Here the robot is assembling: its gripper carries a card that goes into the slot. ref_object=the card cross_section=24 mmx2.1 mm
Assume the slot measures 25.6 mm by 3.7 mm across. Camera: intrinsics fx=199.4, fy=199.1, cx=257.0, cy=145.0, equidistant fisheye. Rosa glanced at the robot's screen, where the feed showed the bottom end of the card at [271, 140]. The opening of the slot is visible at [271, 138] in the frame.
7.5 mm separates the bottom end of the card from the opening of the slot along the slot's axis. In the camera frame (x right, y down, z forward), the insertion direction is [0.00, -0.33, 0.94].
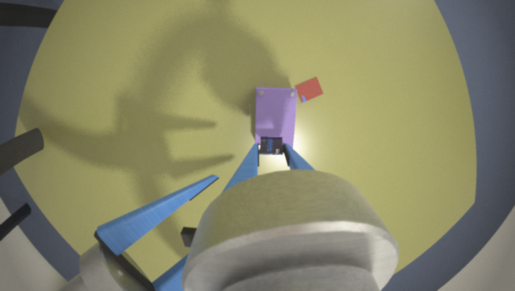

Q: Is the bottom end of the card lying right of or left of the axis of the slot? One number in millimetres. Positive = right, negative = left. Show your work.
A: Leading end at [271, 140], slot at [271, 138]
Gap along the axis ≈ 7.5 mm
Pushed straight in, it lands at [271, 138]
Its miss has a component of 0.1 px right
Scale that way ≈ 0.87 px/mm
Offset = 0.1 / 0.87 = 0.1 mm
Answer: +0.1
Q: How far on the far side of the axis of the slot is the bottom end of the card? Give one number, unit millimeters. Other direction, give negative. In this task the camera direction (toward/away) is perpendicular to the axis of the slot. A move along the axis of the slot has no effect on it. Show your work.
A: Leading end at [271, 140], slot at [271, 138]
Gap along the axis ≈ 7.5 mm
Pushed straight in, it lands at [271, 138]
Its miss has a component of 0.3 px towards the camera
Scale that way ≈ 0.82 px/mm
Offset = 0.3 / 0.82 = 0.4 mm
Answer: -0.4
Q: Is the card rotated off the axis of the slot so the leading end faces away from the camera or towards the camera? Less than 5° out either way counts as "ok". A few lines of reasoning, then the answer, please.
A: If it were straight, the card would be seen about 18° from end-on
It's seen about 25° from end-on
Its tail end leans 25 - 18 = 7° away from the camera, so its leading end points towards the camera
Answer: Towards
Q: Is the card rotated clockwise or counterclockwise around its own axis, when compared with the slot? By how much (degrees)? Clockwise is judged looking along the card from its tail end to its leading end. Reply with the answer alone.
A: 1° counterclockwise
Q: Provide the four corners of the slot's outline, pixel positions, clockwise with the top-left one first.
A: [260, 136], [282, 137], [282, 140], [260, 139]
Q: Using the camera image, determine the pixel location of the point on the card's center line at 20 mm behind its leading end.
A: [271, 148]
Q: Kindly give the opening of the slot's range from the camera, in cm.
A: 23.1 cm
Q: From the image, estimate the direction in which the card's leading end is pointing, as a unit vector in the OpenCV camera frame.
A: [0.08, -0.45, 0.89]
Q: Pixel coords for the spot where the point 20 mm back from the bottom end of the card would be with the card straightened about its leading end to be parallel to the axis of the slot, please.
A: [273, 146]
